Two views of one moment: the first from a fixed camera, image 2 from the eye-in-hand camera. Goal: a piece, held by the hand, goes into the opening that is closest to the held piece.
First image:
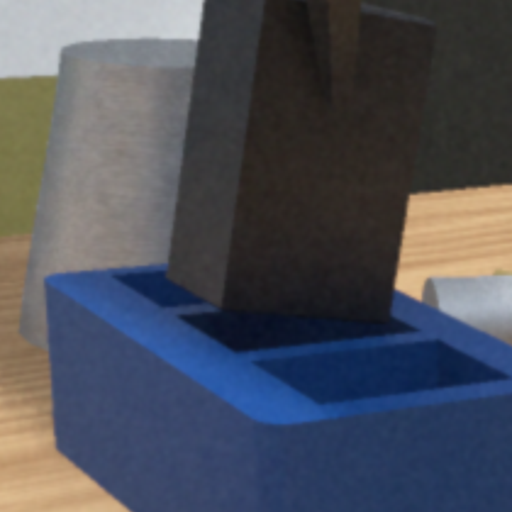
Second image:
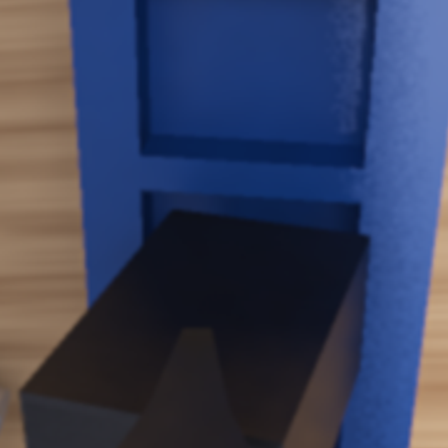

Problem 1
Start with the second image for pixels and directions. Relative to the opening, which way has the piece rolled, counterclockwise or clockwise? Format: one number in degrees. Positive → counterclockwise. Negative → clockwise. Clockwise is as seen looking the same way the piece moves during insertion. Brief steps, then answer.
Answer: Across its tip, its midline runs from (179, 272) to (362, 300)
Matched to the opening, that would run from (179, 271) to (362, 301)
So it's rolled about 1° counterclockwise
So: 1

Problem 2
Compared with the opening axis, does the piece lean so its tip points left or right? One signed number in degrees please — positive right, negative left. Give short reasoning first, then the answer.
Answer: Tip at (268, 286)
30 mm back along its center line: (223, 367)
If it were straight, that would be at (254, 371)
The difference has a component of 30.9 px left
At about 5.78 px/mm, that's 30.9 / 5.78 = 5.3 mm
Its back end leans asin(5.3 / 30) = 10° that way, so its tip points right
So: 10

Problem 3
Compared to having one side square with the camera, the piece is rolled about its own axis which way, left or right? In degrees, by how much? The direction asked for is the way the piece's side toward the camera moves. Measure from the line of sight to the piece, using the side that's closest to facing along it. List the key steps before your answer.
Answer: Across its tip, its midline runs from (179, 272) to (362, 300)
Square to the camera, that would run from (186, 240) to (351, 332)
So it's rolled about 24° left
So: 24° left

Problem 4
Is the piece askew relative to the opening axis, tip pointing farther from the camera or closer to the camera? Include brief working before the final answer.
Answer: Tip at (268, 286)
30 mm back along its center line: (223, 367)
If it were straight, that would be at (254, 371)
The difference has a component of 4.1 px farther from the camera
At about 4.77 px/mm, that's 4.1 / 4.77 = 0.9 mm
Its back end leans asin(0.9 / 30) = 2° that way, so its tip points closer to the camera
So: Closer

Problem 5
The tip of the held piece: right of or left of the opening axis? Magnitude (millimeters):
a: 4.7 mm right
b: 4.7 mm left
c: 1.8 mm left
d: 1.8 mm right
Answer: a

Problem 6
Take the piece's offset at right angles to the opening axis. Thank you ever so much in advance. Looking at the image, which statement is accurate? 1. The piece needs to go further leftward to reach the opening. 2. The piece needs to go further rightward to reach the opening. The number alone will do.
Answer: 1
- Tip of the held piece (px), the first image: (277, 303)
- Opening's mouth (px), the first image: (298, 323)
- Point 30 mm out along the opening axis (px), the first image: (295, 188)
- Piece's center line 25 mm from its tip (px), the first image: (294, 190)
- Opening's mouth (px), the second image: (247, 271)
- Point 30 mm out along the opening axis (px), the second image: (230, 352)
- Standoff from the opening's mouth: 4.9 mm
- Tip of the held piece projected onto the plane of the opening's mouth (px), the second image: (270, 274)
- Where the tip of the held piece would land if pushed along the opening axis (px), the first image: (278, 325)

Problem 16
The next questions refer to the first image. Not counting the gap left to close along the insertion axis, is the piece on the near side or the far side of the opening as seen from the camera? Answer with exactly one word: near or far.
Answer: near

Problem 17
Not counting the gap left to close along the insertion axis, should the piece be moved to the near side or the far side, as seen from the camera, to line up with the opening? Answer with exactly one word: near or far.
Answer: far
